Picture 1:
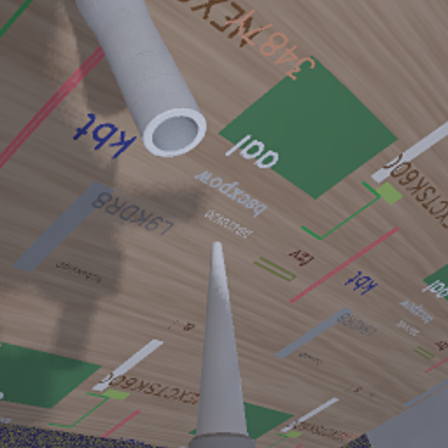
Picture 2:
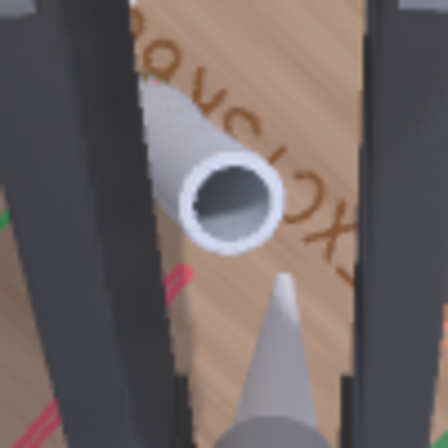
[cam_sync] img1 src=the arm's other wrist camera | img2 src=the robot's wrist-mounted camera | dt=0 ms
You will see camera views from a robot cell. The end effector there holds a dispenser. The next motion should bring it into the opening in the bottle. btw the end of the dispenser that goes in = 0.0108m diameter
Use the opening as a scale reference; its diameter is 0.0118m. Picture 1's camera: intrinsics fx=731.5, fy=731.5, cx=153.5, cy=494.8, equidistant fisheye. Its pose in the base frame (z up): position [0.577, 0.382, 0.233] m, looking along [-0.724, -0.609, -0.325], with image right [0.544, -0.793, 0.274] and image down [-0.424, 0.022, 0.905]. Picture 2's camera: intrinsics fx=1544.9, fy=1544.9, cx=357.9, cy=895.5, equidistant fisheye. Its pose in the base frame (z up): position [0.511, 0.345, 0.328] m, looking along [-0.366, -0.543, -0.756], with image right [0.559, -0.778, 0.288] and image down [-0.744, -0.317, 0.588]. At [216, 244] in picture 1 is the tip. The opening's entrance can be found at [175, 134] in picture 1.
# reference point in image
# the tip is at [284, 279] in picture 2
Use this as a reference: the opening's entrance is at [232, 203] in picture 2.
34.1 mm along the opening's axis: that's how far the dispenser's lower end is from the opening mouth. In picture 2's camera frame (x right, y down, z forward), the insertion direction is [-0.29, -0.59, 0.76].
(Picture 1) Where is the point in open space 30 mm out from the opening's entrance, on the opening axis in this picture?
[214, 220]
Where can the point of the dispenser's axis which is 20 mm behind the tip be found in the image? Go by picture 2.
[279, 354]
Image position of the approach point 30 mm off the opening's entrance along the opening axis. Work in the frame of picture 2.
[282, 247]
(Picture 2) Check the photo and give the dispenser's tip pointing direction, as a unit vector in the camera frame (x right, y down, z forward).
[-0.01, -0.76, 0.65]
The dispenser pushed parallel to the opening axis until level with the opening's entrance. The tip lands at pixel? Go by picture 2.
[227, 225]
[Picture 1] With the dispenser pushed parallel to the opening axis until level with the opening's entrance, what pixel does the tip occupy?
[172, 144]
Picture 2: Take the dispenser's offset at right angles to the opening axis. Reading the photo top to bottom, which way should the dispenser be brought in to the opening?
Toward the top
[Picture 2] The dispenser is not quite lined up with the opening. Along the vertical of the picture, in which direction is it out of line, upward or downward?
Downward
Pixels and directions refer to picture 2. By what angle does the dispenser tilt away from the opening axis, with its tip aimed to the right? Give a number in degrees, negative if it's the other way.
16
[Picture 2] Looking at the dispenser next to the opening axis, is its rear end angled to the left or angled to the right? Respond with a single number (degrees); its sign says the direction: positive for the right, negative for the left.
-16
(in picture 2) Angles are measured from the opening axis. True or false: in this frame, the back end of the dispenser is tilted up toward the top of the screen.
False
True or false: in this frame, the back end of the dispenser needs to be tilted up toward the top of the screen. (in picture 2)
True
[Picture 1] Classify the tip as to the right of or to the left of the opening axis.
Left
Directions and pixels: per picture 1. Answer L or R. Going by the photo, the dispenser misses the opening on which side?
L
